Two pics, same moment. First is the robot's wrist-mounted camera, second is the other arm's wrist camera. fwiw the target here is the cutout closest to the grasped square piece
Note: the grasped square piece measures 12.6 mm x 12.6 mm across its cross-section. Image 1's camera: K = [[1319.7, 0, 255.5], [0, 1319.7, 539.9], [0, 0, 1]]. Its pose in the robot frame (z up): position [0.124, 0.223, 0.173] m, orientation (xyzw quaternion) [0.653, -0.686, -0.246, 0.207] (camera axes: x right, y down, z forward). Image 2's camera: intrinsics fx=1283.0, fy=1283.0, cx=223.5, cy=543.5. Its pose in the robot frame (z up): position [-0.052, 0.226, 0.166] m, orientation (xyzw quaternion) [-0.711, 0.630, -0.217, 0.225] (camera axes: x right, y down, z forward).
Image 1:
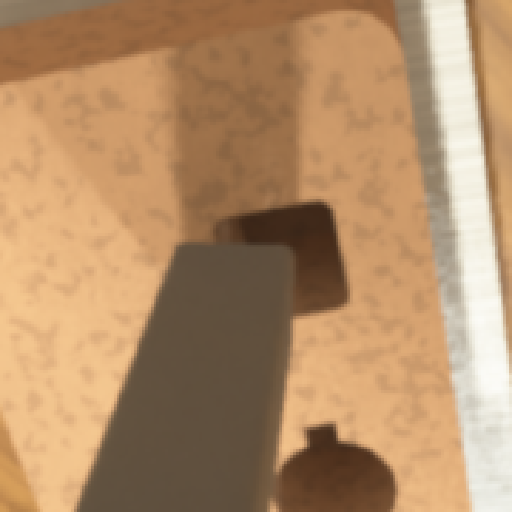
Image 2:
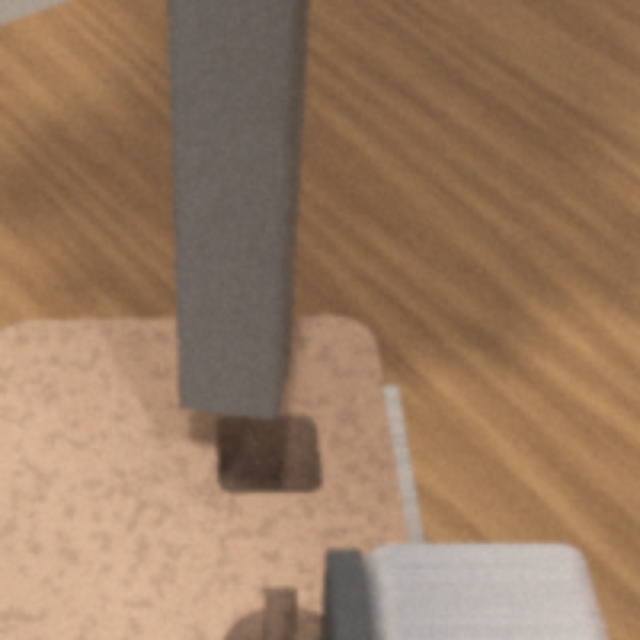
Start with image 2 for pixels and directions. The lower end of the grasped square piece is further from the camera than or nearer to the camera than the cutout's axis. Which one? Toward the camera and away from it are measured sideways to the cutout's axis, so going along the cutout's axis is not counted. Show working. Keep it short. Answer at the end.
Image 2: leading end at (235, 381), cutout at (268, 452)
Image 1: leading end at (233, 301), cutout at (282, 264)
Let g be the gap along the axis, d the offset away from image 2's camera, and s the offset to the right in image 2
s ≈ -4.8 mm
In image 2 it looks 8.7 mm out along the axis: 0.65 g + 0.76 d + 0.02 s = 8.7
In image 1 it looks 4.0 mm out along the axis: 0.43 g - 0.89 d - 0.13 s = 4.0
Solving: g = 11.5 mm, d = 1.8 mm
Answer: Further
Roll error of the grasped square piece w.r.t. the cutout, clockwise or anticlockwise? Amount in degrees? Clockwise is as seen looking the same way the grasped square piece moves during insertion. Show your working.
Across its leading end, its midline runs from (186, 375) to (285, 386)
Matched to the cutout, that would run from (185, 382) to (285, 379)
So it's rolled about 13° clockwise
Answer: Clockwise, 13°
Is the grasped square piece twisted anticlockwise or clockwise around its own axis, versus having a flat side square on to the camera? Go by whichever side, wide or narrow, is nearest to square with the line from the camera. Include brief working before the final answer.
Across its leading end, its midline runs from (186, 375) to (285, 386)
Square to the camera, that would run from (185, 380) to (285, 381)
So it's rolled about 9° clockwise
Answer: Clockwise
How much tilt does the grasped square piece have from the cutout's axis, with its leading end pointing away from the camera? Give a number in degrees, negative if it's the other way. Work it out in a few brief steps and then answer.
If it were straight, the grasped square piece would be seen about 44° from end-on
It's seen about 50° from end-on
Its back end leans 50 - 44 = 6° further from the camera, so its leading end points nearer to the camera
Answer: -6
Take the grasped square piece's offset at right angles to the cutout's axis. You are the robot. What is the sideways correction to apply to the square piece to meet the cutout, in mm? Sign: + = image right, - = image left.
+4.8 mm
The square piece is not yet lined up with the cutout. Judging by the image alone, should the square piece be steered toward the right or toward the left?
Toward the right
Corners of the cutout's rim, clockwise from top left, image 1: (209, 220), (330, 196), (352, 307), (237, 328)
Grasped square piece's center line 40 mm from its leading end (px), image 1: (187, 488)
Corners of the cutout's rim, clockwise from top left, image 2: (214, 415), (314, 413), (324, 492), (218, 494)
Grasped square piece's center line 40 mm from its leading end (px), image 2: (239, 81)
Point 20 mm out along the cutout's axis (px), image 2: (276, 343)
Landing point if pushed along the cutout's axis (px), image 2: (232, 440)
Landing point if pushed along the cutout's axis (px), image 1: (238, 254)
